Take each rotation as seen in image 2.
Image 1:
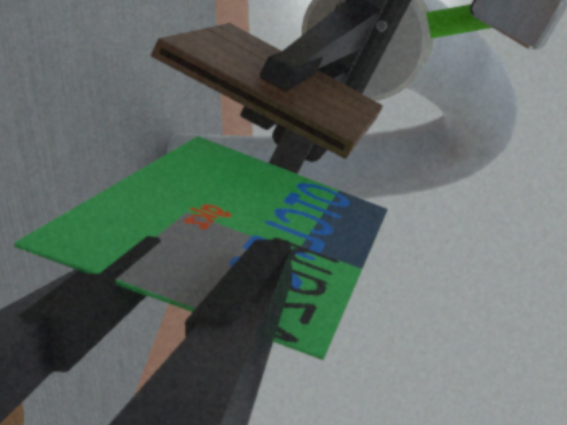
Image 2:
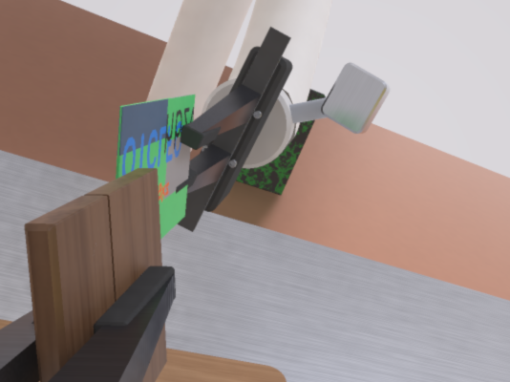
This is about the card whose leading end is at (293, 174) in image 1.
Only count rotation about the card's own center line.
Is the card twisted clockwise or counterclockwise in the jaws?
counterclockwise
